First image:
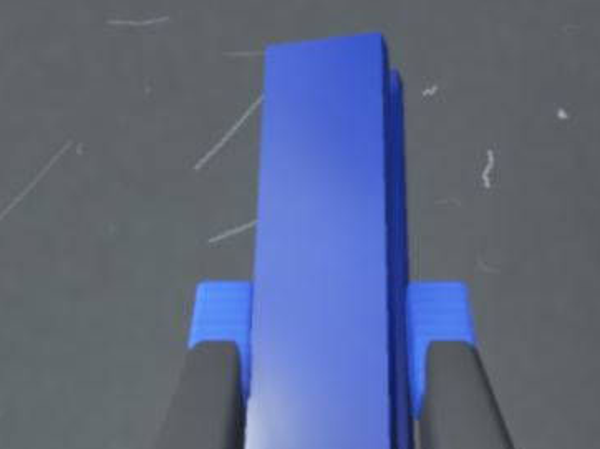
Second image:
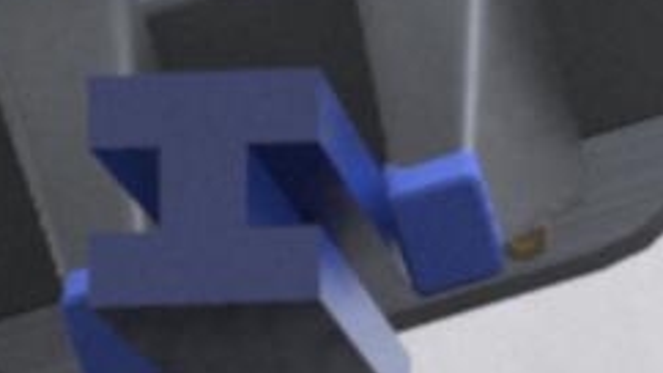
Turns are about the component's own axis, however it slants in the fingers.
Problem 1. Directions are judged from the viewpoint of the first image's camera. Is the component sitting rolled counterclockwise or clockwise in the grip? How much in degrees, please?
counterclockwise, 16°
